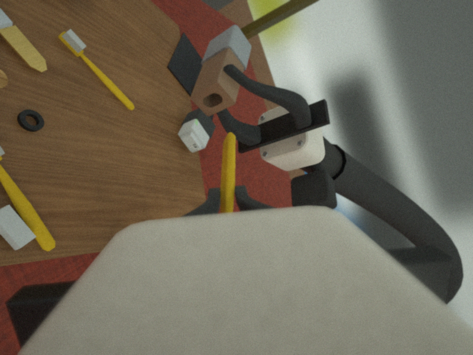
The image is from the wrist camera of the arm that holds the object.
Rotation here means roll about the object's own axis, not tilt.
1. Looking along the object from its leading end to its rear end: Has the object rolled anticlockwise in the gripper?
yes
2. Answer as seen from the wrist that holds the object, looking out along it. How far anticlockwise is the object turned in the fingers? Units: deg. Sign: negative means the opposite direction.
-27
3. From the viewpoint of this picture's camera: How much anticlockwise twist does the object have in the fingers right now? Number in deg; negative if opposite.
-27
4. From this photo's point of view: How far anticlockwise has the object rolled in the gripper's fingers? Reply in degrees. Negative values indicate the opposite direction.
-27
